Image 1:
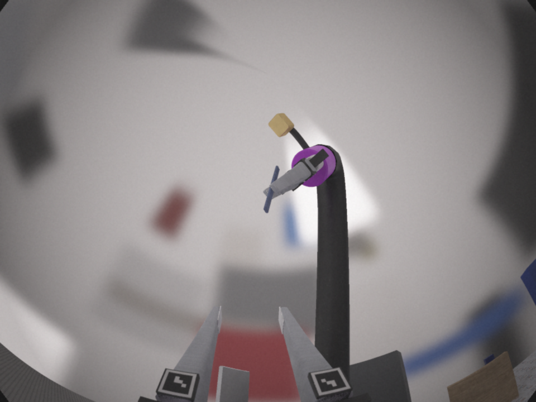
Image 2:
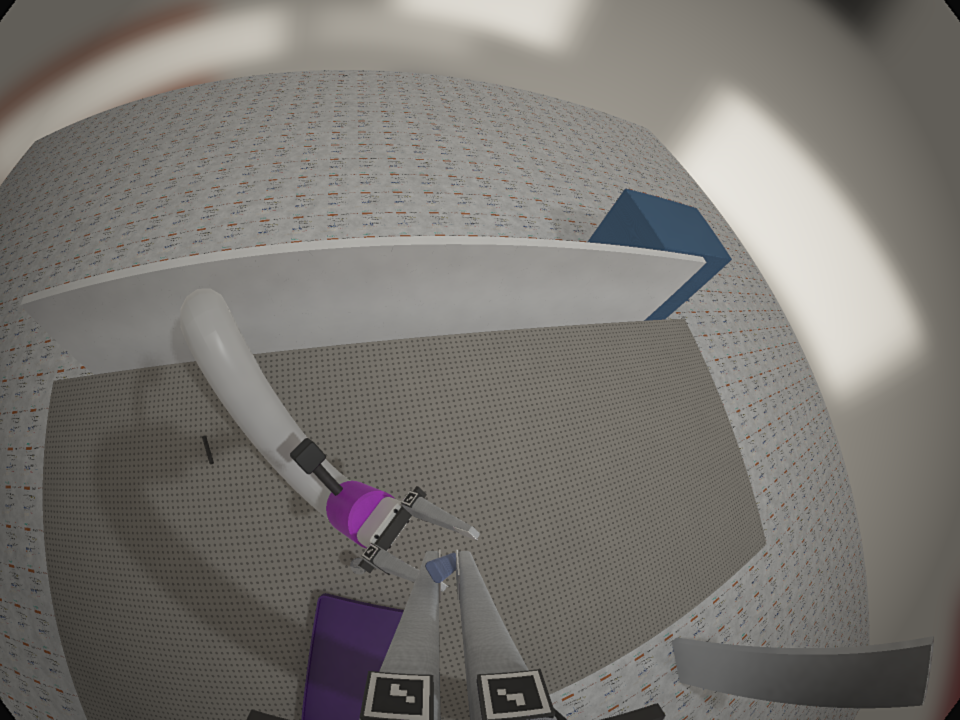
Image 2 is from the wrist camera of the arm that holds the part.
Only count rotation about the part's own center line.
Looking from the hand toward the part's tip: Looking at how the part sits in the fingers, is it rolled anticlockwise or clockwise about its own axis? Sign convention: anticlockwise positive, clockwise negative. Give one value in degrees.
+31

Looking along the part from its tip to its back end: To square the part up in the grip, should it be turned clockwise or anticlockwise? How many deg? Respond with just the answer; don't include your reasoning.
Anticlockwise, 31 degrees
